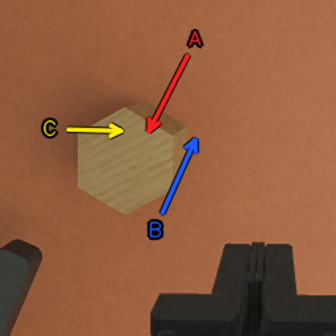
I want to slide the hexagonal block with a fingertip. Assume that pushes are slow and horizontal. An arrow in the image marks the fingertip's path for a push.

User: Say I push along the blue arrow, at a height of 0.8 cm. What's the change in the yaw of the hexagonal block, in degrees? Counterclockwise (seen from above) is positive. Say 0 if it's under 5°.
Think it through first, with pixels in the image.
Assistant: The push goes from [162, 212] to [195, 139].
In the image, it goes mostly up.
The center of mass is at [136, 154]. Projected to the push's height, it's at [142, 150].
The push's line passes right of the center of mass.
Pushing up, right of the center of mass, turns it counterclockwise.
Answer: 31
